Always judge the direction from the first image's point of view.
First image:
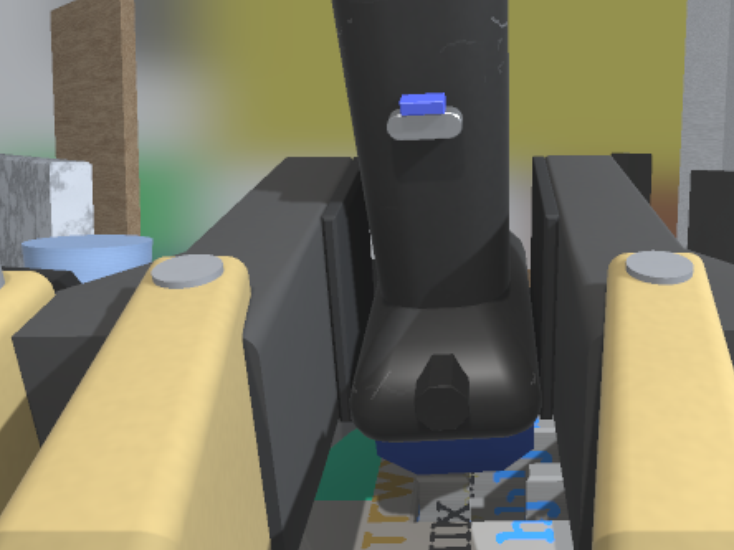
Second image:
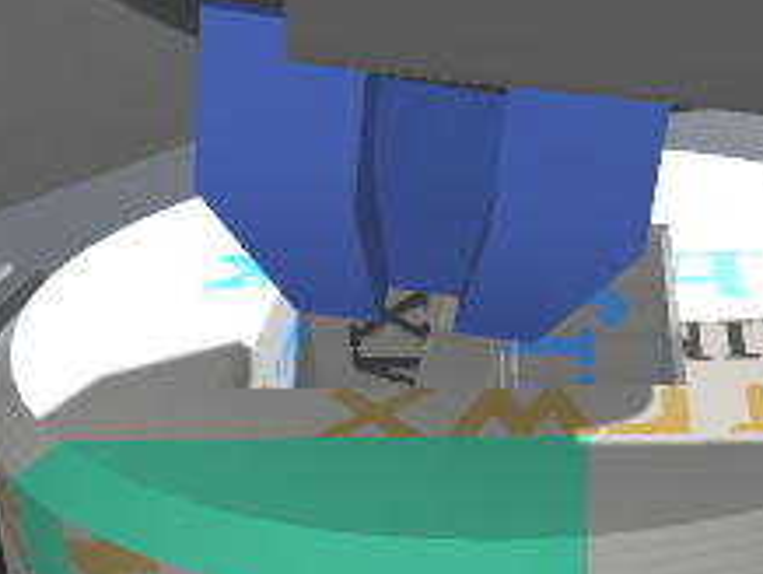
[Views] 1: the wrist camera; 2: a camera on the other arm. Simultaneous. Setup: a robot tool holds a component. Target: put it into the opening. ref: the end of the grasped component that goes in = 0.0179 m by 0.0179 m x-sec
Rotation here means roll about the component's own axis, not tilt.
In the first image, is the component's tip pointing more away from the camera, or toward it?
Away
